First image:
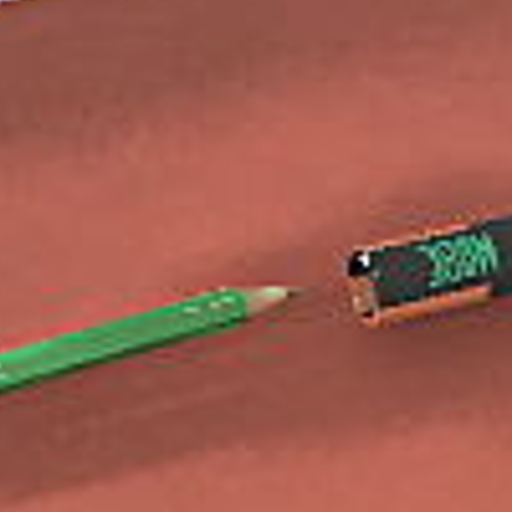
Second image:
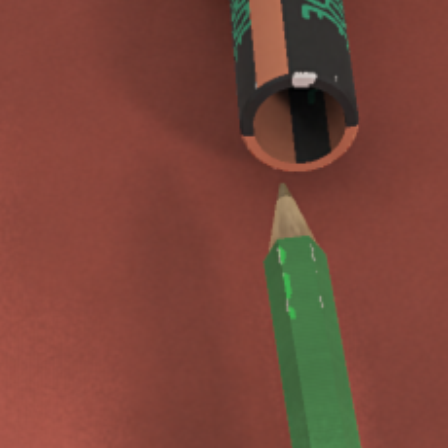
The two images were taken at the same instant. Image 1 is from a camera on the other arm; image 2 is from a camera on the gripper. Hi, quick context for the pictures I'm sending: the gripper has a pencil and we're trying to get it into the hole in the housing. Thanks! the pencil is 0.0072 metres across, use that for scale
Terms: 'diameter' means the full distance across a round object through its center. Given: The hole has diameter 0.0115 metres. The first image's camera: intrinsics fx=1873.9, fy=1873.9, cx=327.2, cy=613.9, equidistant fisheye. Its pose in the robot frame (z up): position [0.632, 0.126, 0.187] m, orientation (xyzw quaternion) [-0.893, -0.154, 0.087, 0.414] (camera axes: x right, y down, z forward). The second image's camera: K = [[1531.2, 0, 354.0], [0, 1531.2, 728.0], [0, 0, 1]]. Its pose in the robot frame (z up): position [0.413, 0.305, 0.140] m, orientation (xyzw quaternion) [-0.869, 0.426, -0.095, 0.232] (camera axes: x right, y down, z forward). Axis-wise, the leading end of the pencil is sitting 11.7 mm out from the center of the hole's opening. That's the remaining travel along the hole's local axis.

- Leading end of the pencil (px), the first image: [298, 288]
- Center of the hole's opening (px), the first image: [362, 288]
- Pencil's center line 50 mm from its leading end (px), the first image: [42, 361]
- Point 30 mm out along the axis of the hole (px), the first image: [211, 325]
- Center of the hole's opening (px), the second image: [299, 126]
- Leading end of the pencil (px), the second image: [282, 185]
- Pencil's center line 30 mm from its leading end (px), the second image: [314, 378]
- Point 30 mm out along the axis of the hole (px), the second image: [319, 305]
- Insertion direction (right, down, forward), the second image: [-0.09, -0.87, 0.48]
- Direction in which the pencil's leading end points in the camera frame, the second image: [-0.14, -0.87, 0.47]
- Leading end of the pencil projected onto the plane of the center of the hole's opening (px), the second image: [275, 118]
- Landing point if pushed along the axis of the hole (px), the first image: [356, 275]
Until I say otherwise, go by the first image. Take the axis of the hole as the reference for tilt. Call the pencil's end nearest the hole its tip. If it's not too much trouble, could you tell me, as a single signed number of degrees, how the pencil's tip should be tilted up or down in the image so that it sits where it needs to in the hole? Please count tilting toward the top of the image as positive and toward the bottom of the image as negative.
-2°
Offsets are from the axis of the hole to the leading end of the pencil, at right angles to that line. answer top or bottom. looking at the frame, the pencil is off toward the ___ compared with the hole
top
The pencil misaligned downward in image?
No
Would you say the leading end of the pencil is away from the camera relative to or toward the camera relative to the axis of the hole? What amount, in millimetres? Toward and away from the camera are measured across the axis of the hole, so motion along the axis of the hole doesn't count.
Away, 2 mm
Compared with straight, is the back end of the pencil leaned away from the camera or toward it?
Toward the camera
